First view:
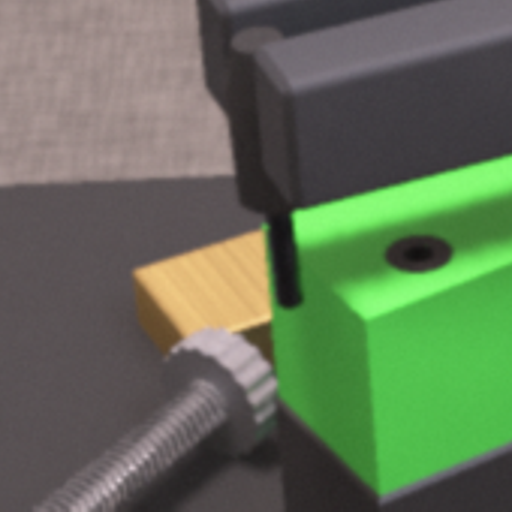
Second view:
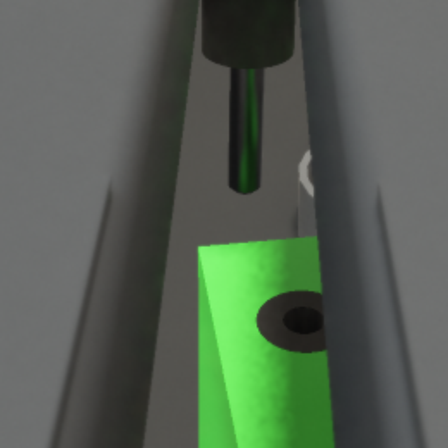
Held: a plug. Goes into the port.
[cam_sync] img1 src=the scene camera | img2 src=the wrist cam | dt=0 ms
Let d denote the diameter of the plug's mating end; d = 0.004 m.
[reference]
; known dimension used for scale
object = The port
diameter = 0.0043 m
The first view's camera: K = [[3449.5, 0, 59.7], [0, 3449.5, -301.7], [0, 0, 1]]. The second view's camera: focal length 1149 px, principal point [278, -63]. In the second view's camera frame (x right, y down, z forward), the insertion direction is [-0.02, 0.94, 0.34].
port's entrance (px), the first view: [419, 254]
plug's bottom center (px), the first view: [290, 304]
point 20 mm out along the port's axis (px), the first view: [410, 132]
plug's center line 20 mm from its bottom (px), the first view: [274, 180]
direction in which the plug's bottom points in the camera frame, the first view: [0.13, 0.90, 0.41]
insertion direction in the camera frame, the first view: [0.10, 0.91, 0.41]
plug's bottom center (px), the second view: [244, 188]
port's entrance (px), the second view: [303, 320]
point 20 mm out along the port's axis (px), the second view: [309, 148]
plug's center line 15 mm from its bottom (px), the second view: [247, 73]
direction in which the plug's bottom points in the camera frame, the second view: [-0.03, 0.95, 0.31]
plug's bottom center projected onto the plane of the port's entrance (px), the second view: [244, 203]
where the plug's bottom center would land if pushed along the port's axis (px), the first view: [291, 316]

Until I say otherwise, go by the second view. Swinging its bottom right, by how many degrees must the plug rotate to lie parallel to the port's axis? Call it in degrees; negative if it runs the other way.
1

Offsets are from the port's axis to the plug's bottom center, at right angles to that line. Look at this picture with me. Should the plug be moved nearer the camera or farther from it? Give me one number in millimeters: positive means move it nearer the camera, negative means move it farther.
+21.4 mm

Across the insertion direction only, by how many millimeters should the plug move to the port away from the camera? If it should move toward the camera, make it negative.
-21.4 mm

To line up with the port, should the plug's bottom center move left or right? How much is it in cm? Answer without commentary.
right, 0.68 cm

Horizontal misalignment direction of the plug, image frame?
left

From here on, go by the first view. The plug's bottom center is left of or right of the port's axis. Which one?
left

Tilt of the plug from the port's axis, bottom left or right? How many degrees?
right, 2°

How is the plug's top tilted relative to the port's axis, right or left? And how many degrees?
left, 2°
